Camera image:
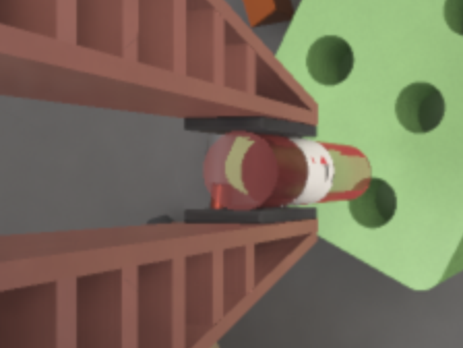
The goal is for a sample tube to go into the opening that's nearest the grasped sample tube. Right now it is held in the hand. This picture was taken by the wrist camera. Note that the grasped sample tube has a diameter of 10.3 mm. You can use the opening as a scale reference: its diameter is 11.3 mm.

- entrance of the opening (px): [372, 202]
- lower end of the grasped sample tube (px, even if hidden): [346, 172]
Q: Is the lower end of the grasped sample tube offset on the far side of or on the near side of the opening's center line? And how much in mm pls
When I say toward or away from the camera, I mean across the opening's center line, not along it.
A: 3.8 mm to the near side
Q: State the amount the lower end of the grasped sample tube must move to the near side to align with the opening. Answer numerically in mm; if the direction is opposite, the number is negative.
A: -3.8
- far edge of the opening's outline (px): [348, 203]
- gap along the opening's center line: 24.6 mm
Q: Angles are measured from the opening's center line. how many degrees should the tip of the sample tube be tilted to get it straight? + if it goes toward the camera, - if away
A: +2°
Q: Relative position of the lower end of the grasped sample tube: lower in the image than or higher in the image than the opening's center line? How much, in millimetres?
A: 6.2 mm higher
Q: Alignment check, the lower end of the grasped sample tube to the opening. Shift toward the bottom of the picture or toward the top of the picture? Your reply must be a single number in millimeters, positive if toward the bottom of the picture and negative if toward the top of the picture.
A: 6.2
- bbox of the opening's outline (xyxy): [348, 177, 397, 228]
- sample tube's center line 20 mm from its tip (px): [303, 172]
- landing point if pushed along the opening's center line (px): [388, 174]
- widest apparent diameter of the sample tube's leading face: 50 px
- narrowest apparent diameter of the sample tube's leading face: 48 px
